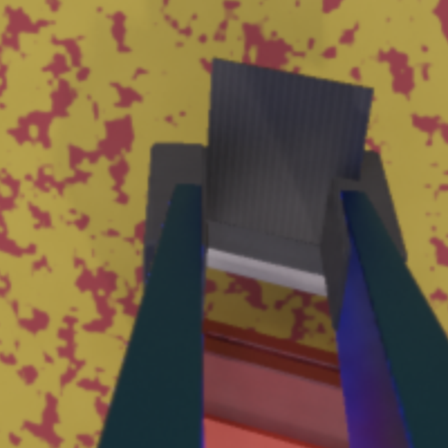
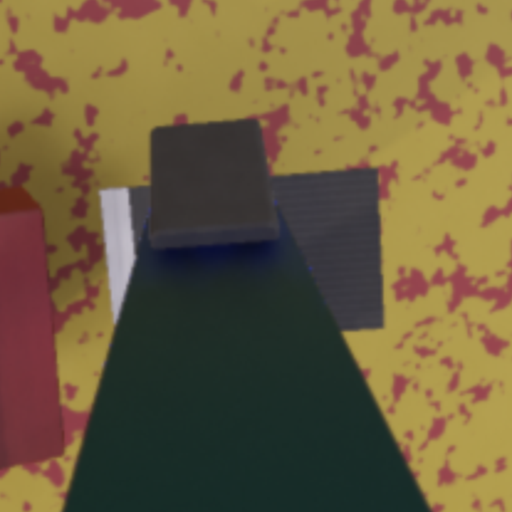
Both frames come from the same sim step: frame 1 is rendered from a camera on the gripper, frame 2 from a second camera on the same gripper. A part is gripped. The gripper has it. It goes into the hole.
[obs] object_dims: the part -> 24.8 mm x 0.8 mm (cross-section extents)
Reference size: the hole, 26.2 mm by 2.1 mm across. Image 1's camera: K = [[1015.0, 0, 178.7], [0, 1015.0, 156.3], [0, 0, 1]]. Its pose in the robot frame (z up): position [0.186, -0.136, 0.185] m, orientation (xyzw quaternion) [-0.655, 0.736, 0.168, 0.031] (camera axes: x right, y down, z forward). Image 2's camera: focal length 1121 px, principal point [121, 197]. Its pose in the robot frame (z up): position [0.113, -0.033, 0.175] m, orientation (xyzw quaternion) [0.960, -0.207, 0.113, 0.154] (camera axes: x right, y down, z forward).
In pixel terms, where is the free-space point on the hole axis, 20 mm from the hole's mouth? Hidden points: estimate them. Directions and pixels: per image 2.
[175, 297]
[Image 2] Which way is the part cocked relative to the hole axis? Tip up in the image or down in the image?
Up
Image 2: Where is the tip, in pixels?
[108, 270]
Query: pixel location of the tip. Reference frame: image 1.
[268, 280]
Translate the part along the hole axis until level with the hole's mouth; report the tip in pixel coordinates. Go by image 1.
[257, 338]
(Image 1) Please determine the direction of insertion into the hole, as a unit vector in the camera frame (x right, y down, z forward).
[-0.16, 0.95, 0.26]
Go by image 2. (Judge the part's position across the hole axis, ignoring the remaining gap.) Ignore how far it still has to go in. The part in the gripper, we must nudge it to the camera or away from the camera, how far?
To the camera, 2 mm.
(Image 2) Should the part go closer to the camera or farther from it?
Closer
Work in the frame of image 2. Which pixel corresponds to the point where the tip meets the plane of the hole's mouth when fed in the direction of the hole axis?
[36, 282]
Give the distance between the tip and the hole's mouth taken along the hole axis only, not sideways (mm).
11
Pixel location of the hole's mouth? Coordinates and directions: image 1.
[280, 353]
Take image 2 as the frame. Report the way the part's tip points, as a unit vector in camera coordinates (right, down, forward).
[-0.99, 0.08, 0.07]
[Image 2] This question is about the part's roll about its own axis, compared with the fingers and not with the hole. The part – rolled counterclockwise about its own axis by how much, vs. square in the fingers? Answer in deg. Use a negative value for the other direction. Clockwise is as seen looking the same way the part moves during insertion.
-18
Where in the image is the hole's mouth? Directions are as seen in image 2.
[44, 320]
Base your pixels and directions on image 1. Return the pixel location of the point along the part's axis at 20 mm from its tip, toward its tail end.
[279, 184]
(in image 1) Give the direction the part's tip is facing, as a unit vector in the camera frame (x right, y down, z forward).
[-0.04, 0.84, 0.54]
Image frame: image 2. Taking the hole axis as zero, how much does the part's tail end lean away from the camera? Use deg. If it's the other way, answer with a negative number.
-19
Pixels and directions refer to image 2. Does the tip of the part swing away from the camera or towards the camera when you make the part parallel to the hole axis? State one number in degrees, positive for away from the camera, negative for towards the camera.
-19
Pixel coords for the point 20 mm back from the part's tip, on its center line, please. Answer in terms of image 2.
[243, 259]
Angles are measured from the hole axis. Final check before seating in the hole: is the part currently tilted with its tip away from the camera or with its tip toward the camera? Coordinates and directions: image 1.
It is tilted with its tip 19° away from the camera.
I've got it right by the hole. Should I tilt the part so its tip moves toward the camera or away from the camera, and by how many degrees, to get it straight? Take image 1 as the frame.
Tip toward the camera, 19°
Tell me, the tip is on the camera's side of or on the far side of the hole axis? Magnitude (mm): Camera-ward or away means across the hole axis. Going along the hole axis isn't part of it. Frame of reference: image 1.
4 mm to the far side
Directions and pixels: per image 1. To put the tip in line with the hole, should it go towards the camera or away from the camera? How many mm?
4 mm towards
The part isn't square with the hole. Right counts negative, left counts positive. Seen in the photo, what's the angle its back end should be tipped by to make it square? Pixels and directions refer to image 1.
-4°
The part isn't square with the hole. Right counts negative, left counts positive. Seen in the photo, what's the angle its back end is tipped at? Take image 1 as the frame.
4°
